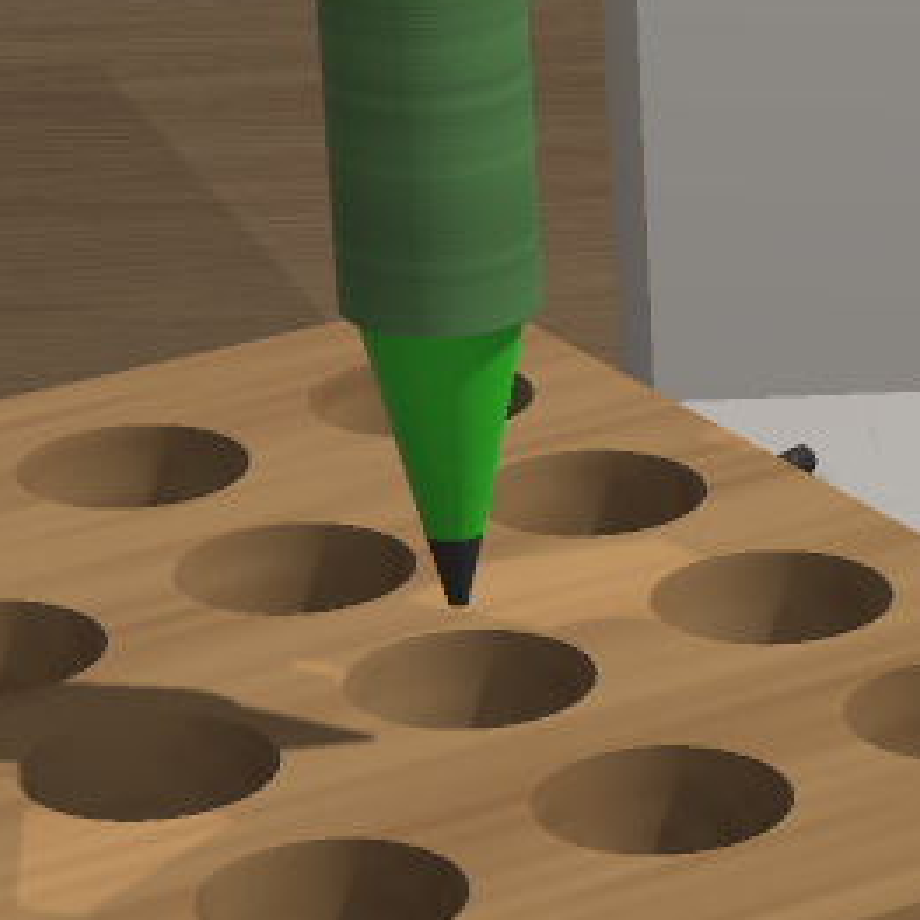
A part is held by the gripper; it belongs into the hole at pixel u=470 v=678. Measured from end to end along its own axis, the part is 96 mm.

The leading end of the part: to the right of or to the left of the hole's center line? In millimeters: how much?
0.4 mm left
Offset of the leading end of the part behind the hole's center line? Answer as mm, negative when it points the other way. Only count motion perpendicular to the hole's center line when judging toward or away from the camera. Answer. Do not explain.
-9.1
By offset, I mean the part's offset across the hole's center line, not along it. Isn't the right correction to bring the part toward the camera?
No
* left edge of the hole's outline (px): (343, 685)
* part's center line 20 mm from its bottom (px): (437, 261)
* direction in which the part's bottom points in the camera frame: [-0.01, 0.88, 0.47]
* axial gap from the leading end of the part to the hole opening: 8.5 mm
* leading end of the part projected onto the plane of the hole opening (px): (467, 742)
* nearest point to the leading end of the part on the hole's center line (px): (462, 541)
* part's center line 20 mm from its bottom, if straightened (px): (437, 261)
